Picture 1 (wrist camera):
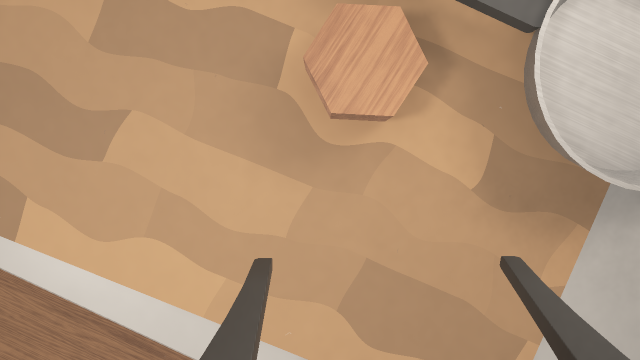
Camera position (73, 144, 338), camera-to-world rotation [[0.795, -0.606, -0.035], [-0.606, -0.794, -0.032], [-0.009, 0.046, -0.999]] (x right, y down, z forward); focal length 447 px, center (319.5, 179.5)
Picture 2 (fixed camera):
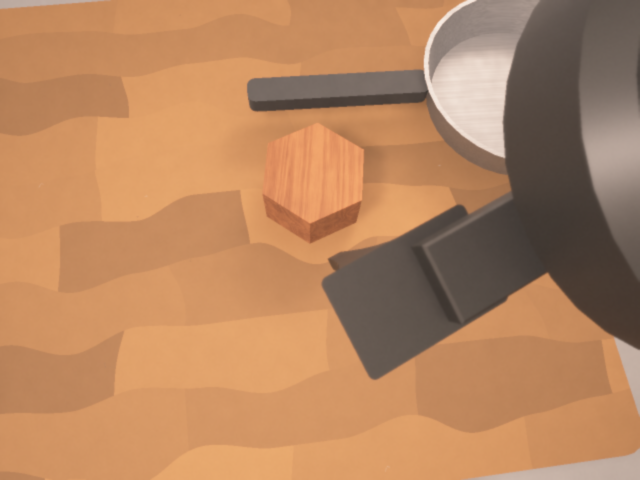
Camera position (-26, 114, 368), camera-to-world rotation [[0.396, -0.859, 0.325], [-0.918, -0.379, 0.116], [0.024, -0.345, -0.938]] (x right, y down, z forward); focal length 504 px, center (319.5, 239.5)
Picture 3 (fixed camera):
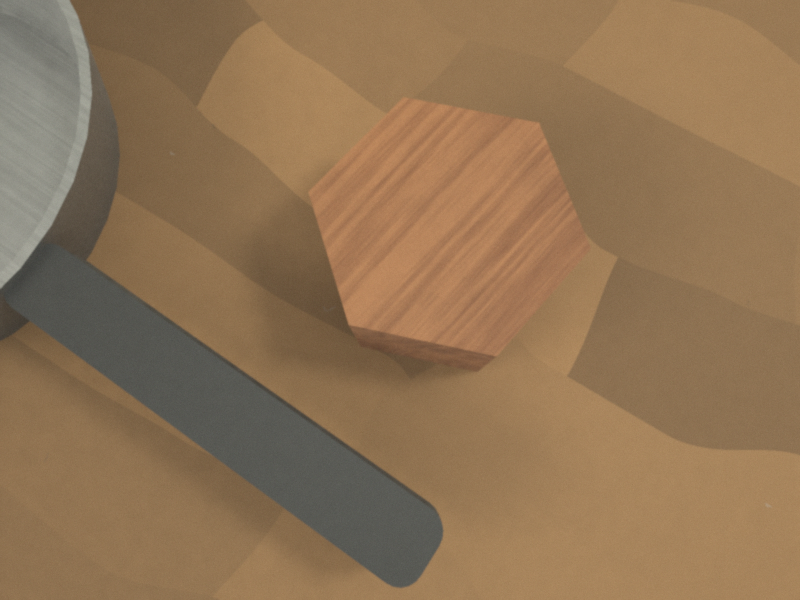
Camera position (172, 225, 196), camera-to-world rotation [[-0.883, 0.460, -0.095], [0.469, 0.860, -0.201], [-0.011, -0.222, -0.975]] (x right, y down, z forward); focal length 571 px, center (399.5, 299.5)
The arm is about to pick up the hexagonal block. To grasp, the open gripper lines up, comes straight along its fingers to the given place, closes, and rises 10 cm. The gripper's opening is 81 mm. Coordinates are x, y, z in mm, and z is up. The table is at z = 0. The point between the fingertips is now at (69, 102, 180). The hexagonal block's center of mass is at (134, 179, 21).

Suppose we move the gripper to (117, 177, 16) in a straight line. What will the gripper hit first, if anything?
The hexagonal block
